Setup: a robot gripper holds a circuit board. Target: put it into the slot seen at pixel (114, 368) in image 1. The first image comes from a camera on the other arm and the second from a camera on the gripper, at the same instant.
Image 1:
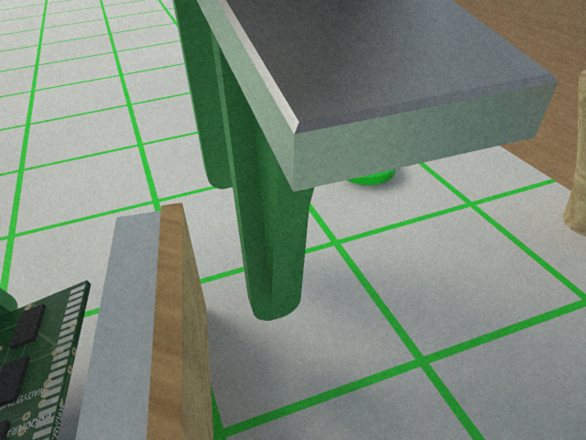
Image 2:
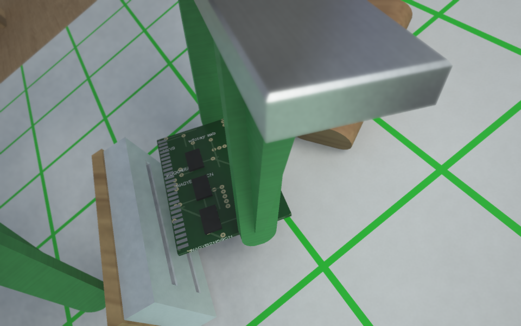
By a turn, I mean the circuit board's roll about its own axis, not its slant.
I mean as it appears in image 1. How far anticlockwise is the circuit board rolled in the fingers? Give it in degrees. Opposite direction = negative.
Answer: -2
